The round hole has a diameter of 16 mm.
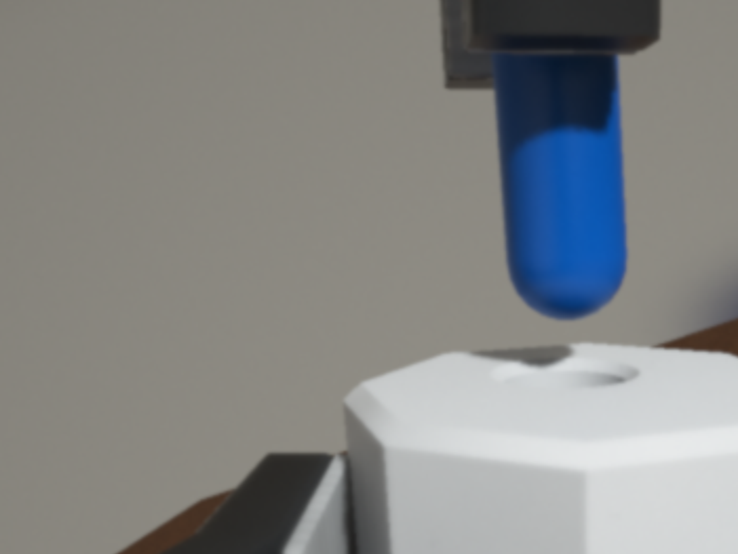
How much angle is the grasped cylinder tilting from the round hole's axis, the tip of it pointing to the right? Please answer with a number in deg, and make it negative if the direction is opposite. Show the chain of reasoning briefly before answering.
Tip at [570, 319]
20 mm back along its center line: [560, 149]
If it were straight, that would be at [569, 147]
The difference has a component of 9.1 px to the left
At about 8.43 px/mm, that's 9.1 / 8.43 = 1.1 mm
Its back end leans asin(1.1 / 20) = 3° that way, so its tip points to the right
So: +3
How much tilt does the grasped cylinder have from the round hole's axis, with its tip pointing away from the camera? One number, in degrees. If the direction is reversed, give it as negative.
-6
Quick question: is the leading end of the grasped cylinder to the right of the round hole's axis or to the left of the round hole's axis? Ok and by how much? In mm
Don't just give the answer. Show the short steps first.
Tip at [570, 319], round hole at [565, 372]
Gap along the axis ≈ 6.4 mm
Pushed straight in, it lands at [570, 370]
Its miss has a component of 5.4 px to the right
Scale that way ≈ 7.94 px/mm
Offset = 5.4 / 7.94 = 0.7 mm
So: 0.7 mm right
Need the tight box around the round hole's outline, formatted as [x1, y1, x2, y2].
[501, 360, 628, 385]
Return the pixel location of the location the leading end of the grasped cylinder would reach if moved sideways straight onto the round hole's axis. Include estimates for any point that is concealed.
[564, 321]
